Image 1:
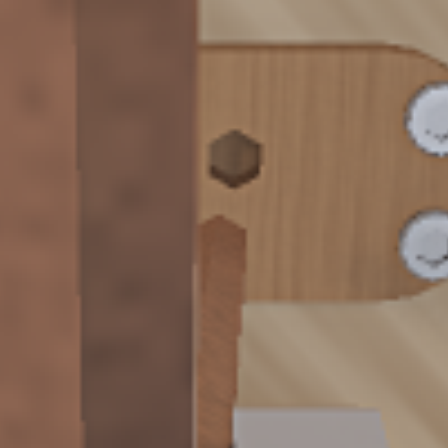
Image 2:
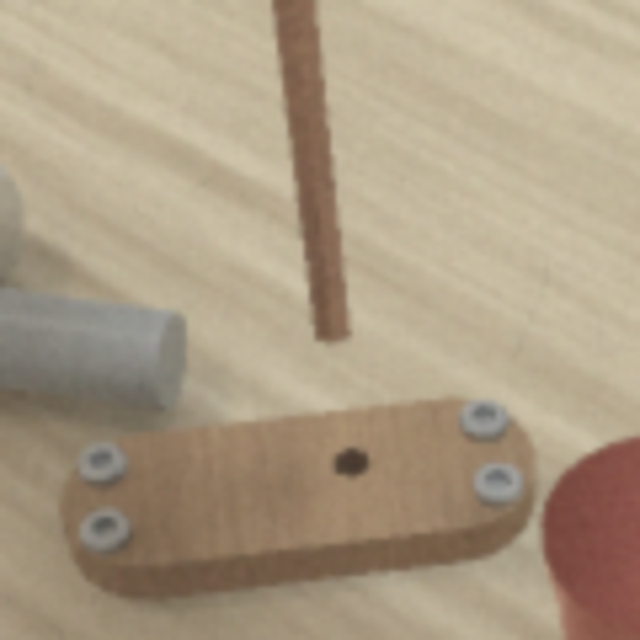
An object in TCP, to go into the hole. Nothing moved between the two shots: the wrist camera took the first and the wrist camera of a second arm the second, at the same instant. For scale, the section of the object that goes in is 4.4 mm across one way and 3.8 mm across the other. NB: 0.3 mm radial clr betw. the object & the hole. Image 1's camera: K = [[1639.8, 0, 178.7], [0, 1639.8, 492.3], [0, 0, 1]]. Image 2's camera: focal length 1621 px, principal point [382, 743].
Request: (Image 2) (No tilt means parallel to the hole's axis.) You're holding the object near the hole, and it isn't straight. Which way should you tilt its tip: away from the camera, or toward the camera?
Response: away
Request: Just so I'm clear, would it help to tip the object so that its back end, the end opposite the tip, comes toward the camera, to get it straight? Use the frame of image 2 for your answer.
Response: Yes
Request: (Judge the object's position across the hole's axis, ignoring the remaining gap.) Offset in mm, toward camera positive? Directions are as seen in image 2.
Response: 1.8 mm
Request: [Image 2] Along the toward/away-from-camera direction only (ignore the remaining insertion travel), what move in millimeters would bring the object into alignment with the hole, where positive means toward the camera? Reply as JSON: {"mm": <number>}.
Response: {"mm": -1.8}
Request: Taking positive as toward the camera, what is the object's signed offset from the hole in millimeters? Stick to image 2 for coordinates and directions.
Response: +1.8 mm
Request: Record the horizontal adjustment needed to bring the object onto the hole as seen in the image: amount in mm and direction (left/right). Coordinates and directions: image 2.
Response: 1.1 mm right
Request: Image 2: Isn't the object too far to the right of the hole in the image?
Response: No
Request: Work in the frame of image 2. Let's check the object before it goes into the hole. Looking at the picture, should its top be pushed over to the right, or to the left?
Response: Right
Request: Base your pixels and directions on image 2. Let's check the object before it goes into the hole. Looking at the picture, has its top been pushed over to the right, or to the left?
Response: Left
